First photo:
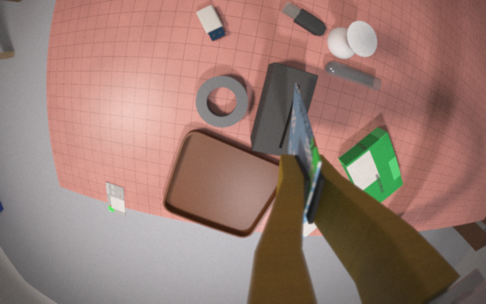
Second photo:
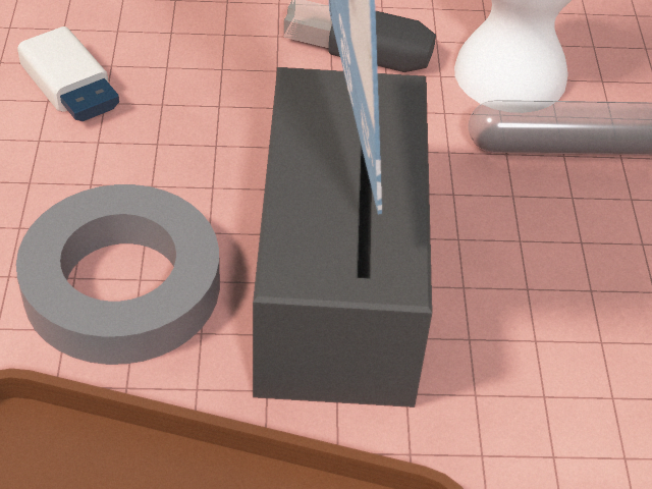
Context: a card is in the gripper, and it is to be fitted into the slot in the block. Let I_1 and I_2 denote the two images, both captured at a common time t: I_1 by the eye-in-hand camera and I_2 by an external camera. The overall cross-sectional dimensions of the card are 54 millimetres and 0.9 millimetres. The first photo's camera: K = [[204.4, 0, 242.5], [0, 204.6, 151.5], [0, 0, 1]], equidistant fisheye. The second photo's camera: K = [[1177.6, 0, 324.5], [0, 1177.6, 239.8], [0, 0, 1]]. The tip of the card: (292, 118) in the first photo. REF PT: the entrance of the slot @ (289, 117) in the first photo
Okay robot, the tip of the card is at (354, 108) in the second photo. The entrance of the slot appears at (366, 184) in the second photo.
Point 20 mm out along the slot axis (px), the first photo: (295, 123)
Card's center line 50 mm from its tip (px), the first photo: (298, 160)
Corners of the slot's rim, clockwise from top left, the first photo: (297, 84), (300, 85), (281, 148), (278, 147)
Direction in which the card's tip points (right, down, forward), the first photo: [0.14, -0.58, 0.80]
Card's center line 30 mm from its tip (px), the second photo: (348, 25)
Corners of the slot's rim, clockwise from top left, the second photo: (362, 103), (373, 104), (370, 277), (357, 276)
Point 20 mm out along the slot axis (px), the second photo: (372, 120)
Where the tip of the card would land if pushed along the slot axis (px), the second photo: (348, 174)
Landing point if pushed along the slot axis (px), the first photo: (286, 112)
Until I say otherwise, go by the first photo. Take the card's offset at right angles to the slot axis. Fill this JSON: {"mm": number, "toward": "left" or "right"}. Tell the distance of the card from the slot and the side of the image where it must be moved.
{"mm": 3.3, "toward": "right"}
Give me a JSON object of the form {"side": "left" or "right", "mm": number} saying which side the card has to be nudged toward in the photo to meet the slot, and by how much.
{"side": "right", "mm": 3.3}
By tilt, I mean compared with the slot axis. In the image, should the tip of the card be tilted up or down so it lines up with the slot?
down
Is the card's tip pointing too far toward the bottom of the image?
No
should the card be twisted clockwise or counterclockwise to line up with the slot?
clockwise
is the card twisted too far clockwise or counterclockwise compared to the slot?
counterclockwise
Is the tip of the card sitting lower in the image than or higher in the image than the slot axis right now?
Higher
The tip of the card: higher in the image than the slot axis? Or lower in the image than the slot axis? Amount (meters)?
Higher, 0.0039 m
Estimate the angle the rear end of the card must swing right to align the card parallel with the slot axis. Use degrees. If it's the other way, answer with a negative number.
8.6
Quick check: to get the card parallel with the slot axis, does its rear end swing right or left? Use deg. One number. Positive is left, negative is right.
-8.6
